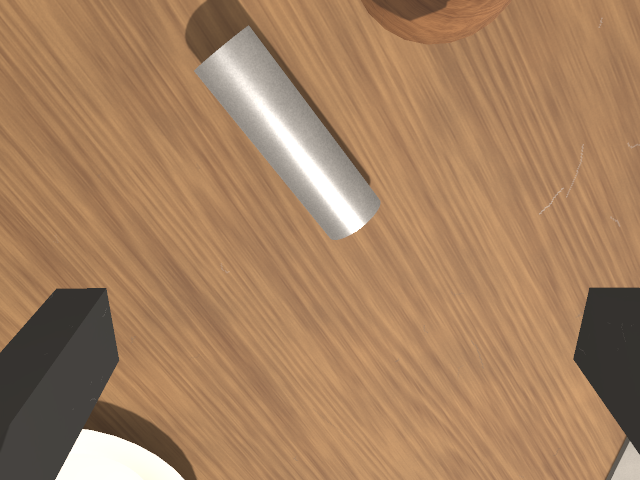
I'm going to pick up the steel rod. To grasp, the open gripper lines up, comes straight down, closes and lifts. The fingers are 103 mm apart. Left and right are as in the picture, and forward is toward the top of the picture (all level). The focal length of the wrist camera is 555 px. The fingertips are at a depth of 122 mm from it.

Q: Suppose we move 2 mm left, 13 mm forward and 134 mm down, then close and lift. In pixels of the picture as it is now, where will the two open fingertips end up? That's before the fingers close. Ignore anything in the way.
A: (207, 128) and (447, 128)

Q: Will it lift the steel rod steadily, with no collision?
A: Yes.

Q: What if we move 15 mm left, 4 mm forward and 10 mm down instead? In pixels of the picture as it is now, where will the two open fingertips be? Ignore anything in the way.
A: (62, 289) and (503, 288)

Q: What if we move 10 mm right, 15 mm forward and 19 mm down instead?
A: (171, 226) and (598, 225)

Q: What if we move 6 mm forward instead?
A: (108, 303) and (586, 302)

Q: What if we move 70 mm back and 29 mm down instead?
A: (177, 461) and (499, 460)

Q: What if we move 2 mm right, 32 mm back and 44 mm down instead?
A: (180, 334) and (505, 333)

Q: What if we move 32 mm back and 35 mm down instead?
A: (168, 352) and (509, 351)

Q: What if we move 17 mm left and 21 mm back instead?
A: (56, 400) and (493, 399)
